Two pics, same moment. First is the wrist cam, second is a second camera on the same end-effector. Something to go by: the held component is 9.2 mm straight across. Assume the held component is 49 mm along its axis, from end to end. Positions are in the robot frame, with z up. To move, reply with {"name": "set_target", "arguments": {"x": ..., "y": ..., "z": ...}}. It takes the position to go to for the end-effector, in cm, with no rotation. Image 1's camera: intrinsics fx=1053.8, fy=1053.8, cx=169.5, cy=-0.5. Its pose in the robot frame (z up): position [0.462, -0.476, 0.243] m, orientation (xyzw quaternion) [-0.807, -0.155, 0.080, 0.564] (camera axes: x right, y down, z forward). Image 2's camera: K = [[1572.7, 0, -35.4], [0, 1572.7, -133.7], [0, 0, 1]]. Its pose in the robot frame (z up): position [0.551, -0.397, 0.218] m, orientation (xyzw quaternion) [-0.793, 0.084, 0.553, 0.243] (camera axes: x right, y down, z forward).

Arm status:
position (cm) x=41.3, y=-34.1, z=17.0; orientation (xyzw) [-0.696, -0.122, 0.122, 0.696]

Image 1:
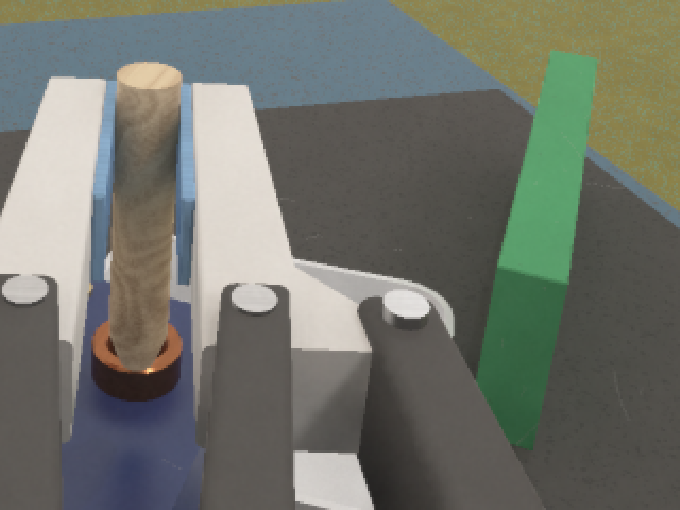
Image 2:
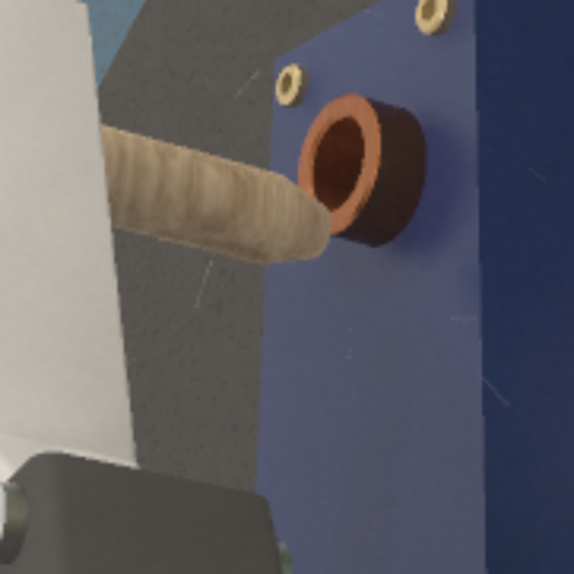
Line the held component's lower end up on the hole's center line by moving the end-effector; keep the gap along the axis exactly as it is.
{"name": "set_target", "arguments": {"x": 40.9, "y": -33.2, "z": 17.0}}

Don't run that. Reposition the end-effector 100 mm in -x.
{"name": "set_target", "arguments": {"x": 31.3, "y": -34.1, "z": 17.0}}

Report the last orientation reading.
[-0.696, -0.122, 0.122, 0.696]
